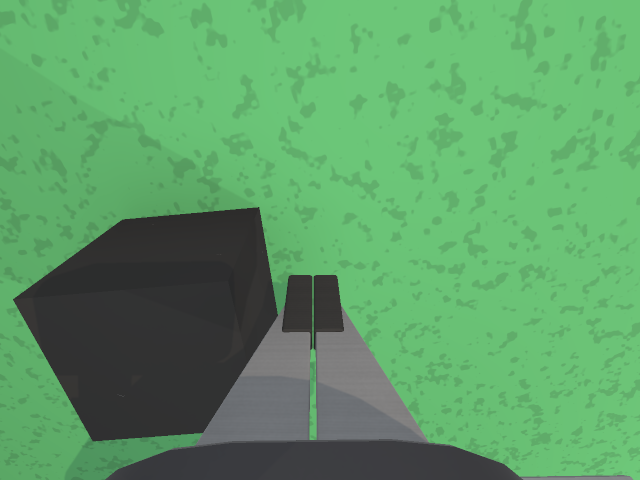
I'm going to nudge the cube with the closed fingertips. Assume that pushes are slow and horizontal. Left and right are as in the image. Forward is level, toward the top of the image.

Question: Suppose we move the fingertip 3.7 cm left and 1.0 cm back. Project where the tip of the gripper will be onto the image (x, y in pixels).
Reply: [215, 308]

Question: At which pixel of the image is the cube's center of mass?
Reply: [184, 312]

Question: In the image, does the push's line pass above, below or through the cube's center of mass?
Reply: Through it

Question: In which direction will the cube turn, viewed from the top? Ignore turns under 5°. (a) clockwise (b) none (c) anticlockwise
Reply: b

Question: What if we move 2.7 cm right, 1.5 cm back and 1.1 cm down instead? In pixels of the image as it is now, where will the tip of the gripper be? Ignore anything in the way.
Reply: [378, 299]

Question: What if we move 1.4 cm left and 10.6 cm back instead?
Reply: [287, 465]
